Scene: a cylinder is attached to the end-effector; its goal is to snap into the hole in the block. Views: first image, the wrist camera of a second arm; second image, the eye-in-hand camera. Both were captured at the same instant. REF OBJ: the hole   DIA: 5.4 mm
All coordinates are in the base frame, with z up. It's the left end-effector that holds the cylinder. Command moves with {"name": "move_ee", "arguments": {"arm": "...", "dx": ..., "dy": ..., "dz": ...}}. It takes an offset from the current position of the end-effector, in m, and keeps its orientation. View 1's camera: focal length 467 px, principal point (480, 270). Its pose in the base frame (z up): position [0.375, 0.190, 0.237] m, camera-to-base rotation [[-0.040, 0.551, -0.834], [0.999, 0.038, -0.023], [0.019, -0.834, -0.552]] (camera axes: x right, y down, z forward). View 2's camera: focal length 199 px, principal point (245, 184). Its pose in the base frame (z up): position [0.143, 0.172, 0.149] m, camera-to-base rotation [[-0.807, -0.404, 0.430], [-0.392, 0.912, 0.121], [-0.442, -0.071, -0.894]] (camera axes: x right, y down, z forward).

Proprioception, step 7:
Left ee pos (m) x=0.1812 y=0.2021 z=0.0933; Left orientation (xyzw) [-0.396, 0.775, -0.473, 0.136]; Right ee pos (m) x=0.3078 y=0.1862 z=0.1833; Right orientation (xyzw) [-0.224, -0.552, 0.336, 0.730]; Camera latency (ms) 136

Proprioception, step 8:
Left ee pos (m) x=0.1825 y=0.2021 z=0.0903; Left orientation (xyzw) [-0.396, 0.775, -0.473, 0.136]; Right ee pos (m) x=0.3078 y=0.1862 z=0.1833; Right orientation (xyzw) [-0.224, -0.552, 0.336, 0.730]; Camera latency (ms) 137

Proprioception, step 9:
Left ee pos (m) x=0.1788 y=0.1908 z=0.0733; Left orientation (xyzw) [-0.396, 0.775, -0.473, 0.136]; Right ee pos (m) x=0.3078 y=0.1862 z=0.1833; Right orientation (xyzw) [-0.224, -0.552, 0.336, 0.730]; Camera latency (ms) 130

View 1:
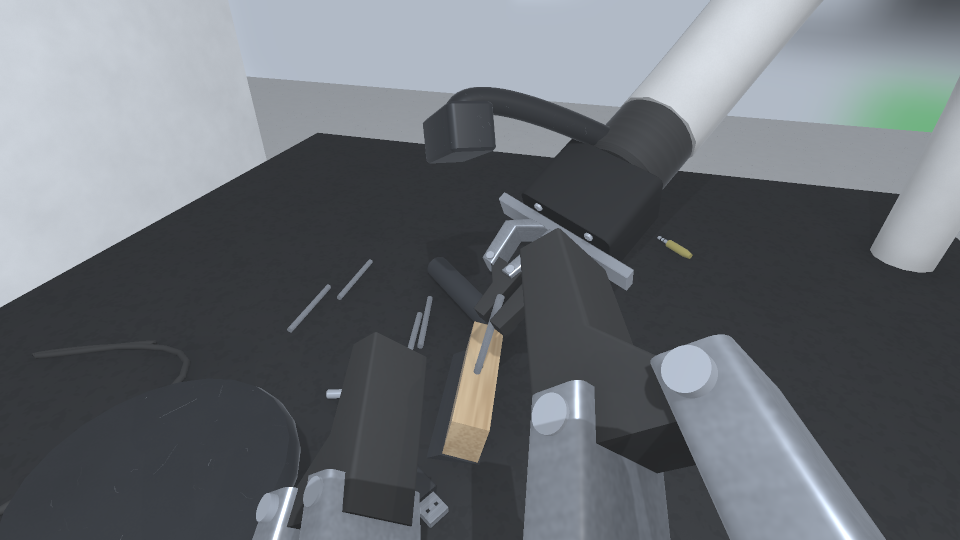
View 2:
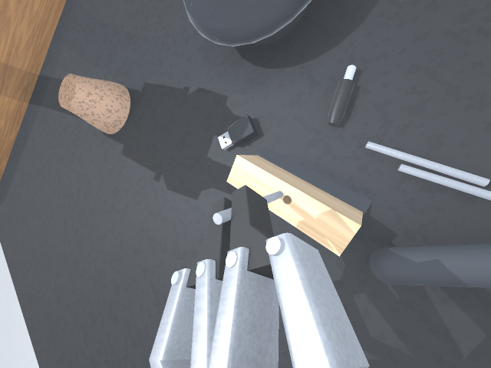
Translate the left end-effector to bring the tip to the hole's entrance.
{"name": "move_ee", "arguments": {"arm": "left", "dx": -0.0054, "dy": 0.0011, "dz": -0.0003}}
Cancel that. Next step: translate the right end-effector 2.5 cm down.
{"name": "move_ee", "arguments": {"arm": "right", "dx": 0.0000, "dy": 0.0000, "dz": -0.0250}}
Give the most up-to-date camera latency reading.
130 ms
